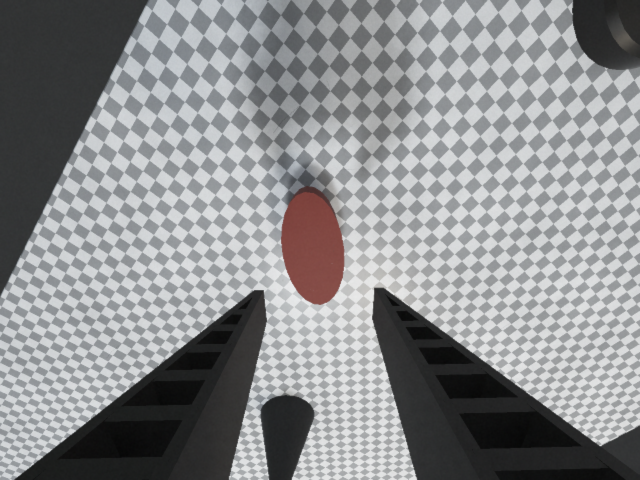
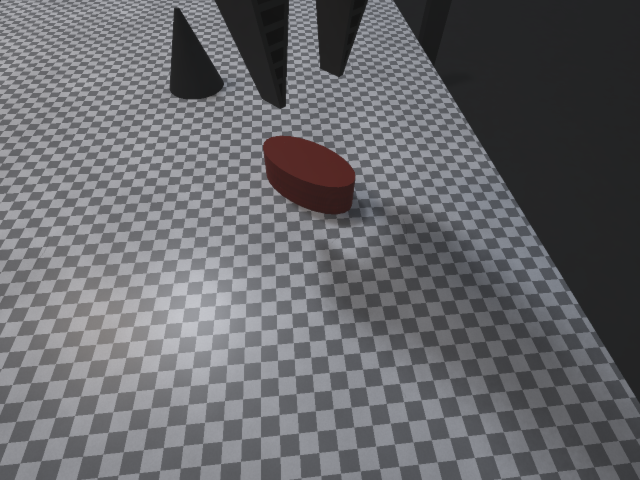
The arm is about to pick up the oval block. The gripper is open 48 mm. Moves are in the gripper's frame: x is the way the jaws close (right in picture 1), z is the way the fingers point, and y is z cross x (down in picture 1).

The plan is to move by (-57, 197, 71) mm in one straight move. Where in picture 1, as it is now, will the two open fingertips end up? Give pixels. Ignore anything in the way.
(240, 431) and (288, 429)

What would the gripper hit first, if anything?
The cone

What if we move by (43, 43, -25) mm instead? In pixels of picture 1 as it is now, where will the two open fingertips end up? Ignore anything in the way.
(368, 429) and (484, 426)

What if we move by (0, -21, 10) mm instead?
(265, 253) and (370, 251)

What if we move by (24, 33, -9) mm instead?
(320, 378) and (424, 375)

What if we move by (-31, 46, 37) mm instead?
(236, 333) and (309, 331)
